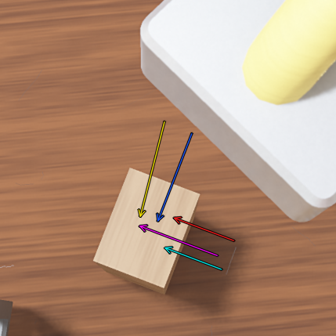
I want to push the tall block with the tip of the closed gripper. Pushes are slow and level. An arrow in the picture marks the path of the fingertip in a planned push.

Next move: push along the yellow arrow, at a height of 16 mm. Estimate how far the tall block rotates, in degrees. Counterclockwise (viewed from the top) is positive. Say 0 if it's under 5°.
14
